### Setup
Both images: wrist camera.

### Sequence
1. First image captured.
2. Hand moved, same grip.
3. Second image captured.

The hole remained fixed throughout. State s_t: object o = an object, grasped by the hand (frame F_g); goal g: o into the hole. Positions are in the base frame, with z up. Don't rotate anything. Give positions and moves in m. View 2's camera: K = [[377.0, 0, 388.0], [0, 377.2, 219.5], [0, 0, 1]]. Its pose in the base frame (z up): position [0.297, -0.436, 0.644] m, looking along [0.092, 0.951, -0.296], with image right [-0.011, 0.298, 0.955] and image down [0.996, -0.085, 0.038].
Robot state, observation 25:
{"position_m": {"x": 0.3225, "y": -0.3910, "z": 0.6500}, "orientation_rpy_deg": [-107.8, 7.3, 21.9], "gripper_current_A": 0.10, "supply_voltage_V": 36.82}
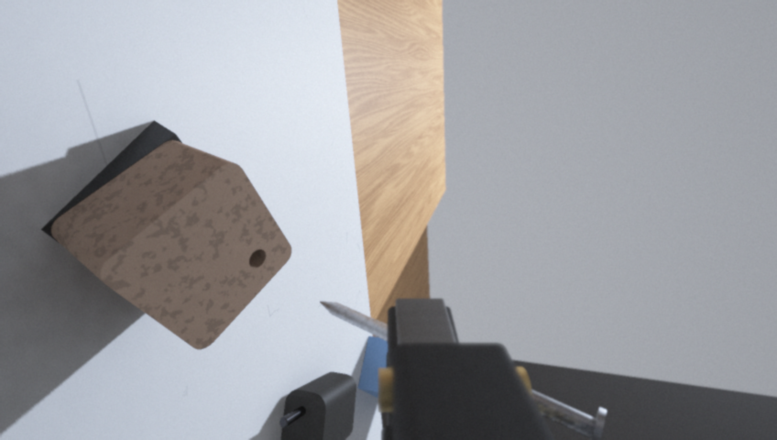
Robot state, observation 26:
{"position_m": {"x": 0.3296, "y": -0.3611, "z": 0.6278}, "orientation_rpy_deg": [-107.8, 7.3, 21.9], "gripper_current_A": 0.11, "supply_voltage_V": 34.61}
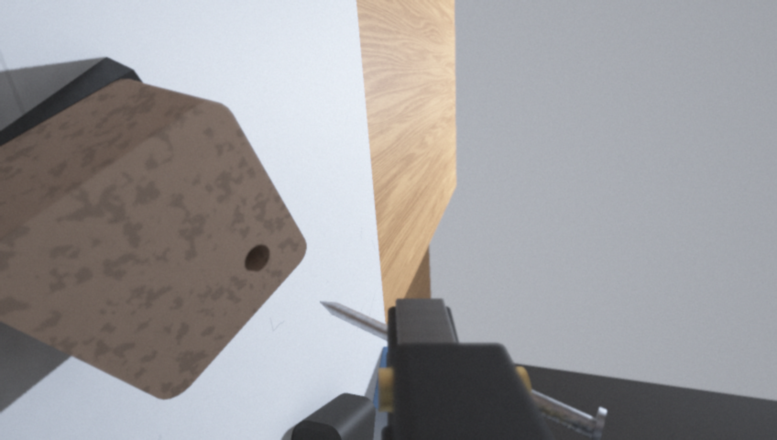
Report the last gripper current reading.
0.11 A
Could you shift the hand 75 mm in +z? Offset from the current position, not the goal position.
{"x": 0.0000, "y": 0.0000, "z": 0.0750}
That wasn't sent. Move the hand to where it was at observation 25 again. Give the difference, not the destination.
{"x": -0.0071, "y": -0.0299, "z": 0.0222}
